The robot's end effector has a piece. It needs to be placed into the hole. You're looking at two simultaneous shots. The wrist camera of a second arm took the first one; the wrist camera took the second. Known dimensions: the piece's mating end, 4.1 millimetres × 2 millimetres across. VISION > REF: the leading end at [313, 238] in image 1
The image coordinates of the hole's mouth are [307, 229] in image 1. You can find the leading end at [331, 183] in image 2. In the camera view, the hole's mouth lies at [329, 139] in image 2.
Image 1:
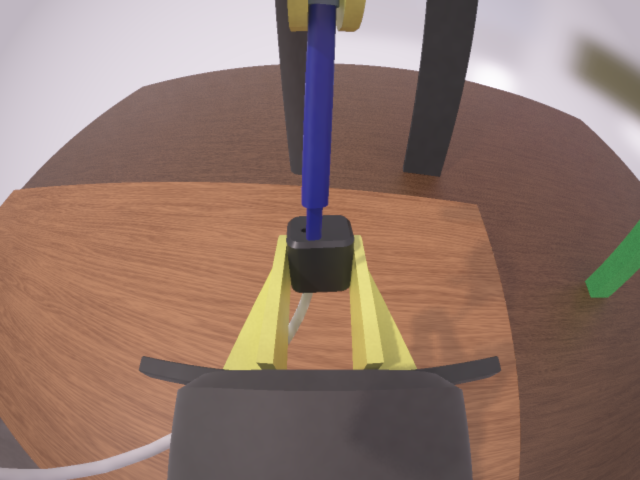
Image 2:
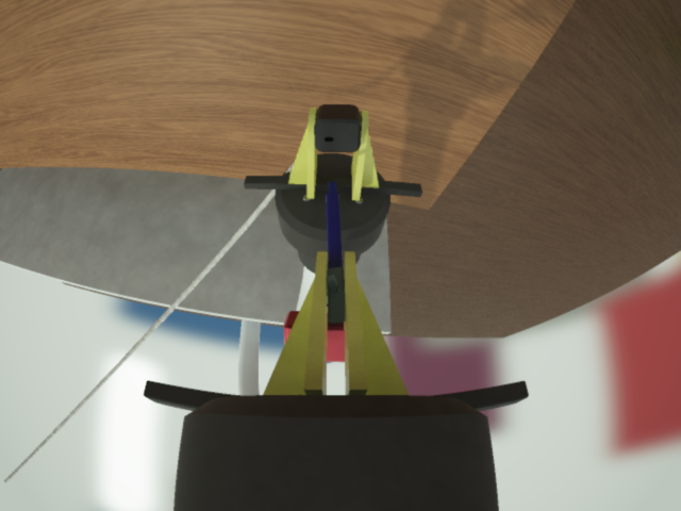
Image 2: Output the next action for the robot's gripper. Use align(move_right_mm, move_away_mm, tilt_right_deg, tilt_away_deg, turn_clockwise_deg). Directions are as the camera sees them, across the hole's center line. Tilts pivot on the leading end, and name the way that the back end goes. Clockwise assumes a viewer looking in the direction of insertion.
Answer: align(-2.9, -19.5, -3, 0, 11)
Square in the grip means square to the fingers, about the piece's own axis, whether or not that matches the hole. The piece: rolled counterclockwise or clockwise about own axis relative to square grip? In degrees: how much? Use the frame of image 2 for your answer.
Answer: Unclear from this view: somewhere between 20.0° clockwise and 15.0° counterclockwise. I'd look again from closer, or from another side.
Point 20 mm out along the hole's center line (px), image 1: [305, 177]
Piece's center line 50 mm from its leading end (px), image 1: [321, 32]
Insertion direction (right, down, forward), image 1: [0.01, 0.80, 0.60]
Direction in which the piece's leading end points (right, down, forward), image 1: [-0.04, 0.80, 0.60]
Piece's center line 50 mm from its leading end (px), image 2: [334, 258]
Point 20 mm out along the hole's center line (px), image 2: [327, 159]
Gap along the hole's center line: 11 mm
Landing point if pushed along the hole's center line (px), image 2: [332, 171]
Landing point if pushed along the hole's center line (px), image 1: [314, 268]
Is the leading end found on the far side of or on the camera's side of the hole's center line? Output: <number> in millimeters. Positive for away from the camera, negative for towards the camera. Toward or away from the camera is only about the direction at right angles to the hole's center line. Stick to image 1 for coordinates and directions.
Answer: -20
